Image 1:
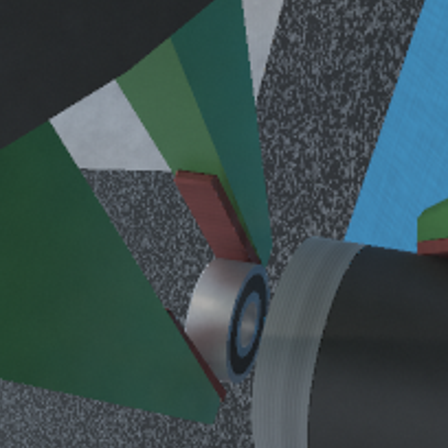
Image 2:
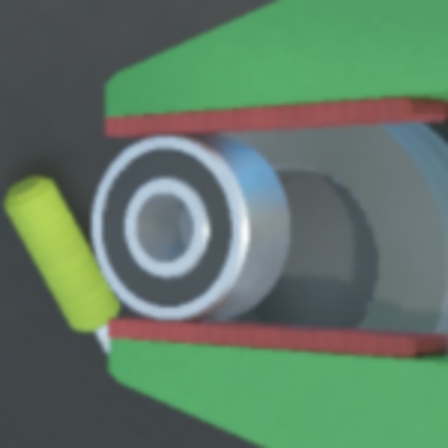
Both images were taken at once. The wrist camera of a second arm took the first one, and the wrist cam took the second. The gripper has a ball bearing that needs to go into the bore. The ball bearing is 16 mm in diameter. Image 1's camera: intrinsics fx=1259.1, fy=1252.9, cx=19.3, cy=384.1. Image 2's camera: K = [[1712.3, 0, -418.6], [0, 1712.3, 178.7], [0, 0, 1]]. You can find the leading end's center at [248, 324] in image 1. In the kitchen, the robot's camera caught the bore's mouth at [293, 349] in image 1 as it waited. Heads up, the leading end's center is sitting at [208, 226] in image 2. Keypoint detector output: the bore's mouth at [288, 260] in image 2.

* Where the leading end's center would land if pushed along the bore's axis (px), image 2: [263, 226]
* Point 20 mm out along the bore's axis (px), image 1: [148, 320]
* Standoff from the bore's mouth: 0.7 cm
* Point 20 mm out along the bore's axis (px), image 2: [134, 264]
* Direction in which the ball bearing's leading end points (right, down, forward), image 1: [0.87, 0.21, -0.45]
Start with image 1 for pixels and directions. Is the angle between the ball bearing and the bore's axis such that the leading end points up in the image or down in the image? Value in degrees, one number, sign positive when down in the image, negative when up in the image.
0
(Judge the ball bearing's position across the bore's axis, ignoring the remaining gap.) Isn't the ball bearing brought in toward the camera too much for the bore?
No
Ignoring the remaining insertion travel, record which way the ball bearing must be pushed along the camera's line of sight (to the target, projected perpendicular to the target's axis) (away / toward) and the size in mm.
Toward, 3 mm
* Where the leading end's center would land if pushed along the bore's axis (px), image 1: [303, 335]
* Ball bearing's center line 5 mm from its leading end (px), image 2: [170, 227]
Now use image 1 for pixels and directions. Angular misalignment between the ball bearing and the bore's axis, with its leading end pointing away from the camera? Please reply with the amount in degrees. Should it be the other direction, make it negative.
1
